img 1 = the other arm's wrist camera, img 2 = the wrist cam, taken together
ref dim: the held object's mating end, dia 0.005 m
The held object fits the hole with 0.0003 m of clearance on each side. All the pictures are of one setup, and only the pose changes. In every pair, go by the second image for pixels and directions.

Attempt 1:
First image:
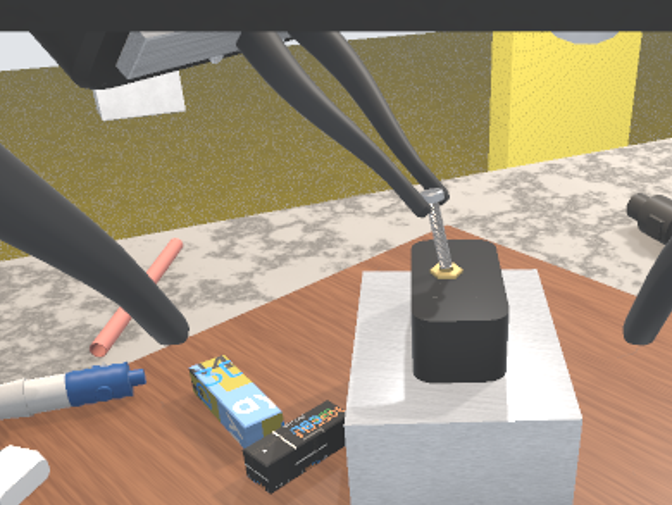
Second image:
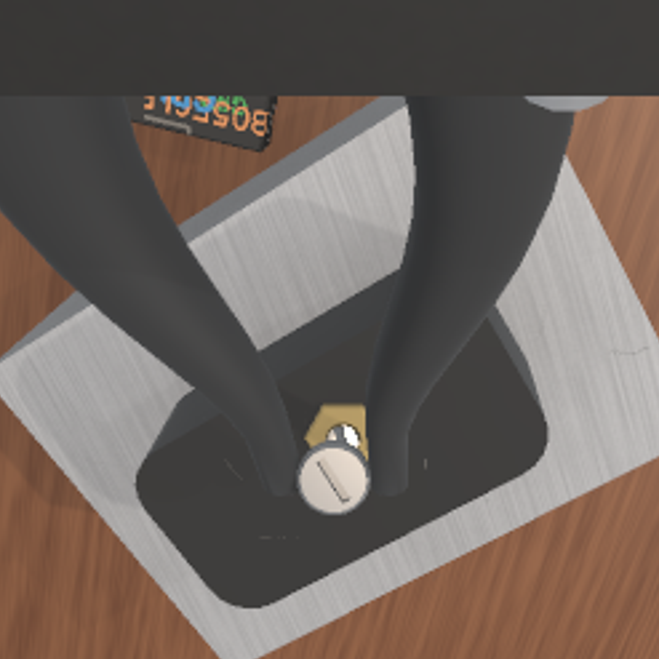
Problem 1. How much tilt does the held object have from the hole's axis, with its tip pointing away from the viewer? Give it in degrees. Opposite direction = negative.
14

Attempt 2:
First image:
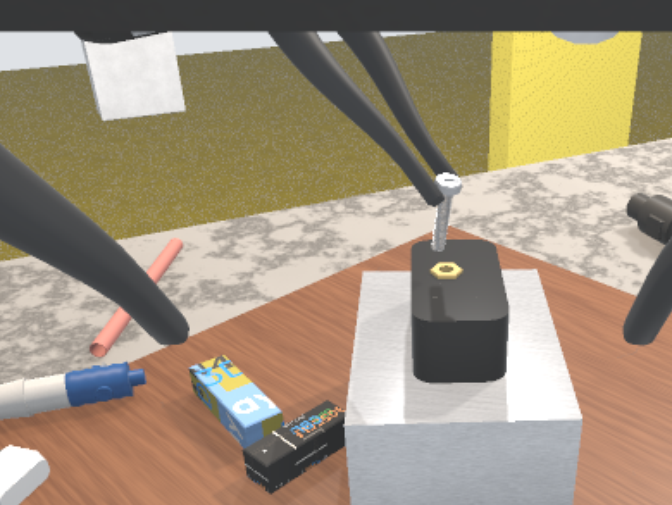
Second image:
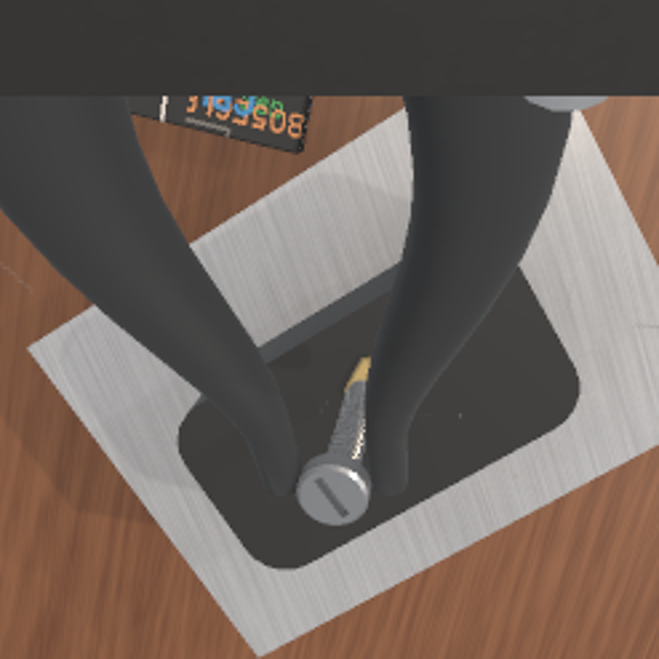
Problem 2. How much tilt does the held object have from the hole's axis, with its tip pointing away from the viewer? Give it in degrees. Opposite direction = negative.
-13

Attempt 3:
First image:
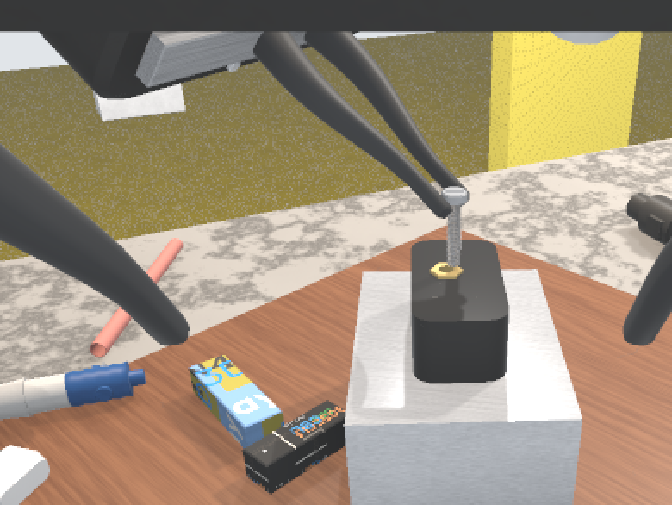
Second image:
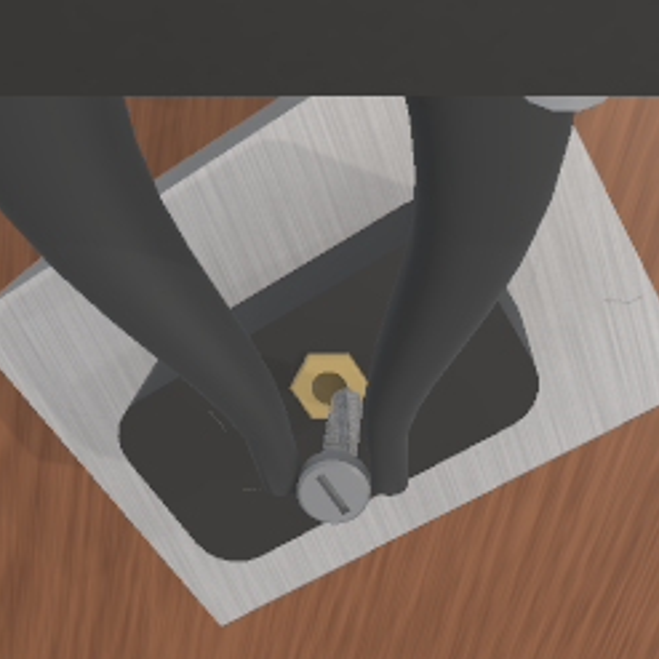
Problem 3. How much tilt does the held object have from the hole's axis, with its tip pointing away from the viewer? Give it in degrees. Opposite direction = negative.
0

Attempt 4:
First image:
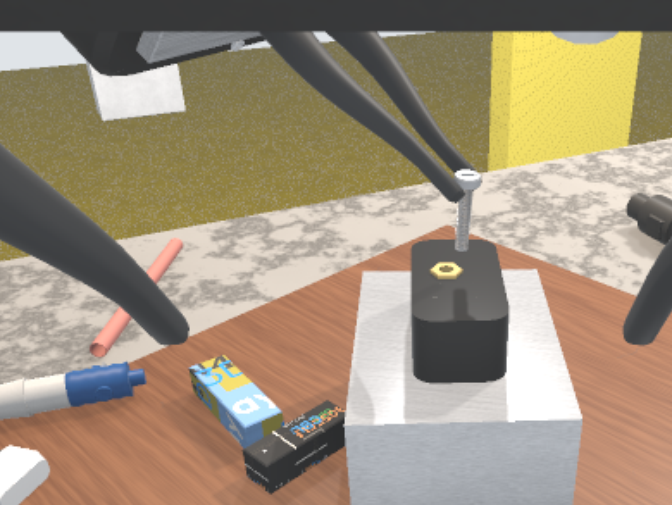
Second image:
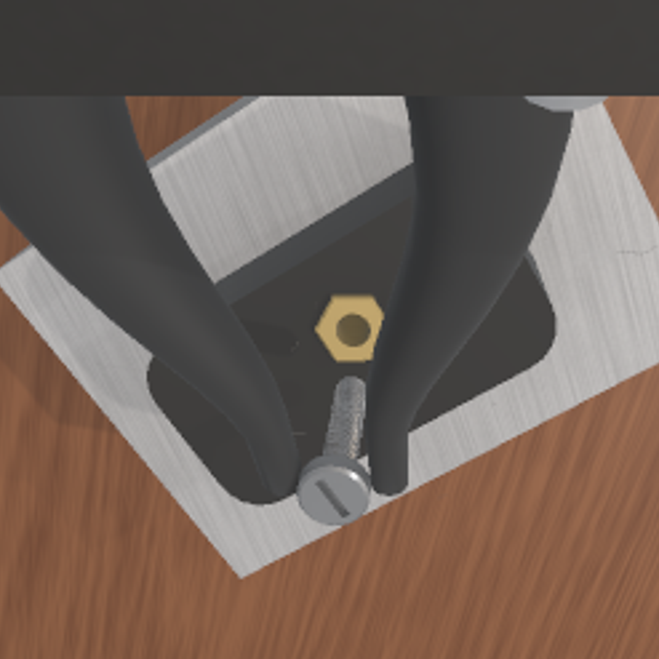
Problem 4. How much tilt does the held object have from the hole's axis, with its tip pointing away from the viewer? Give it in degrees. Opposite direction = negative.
-5
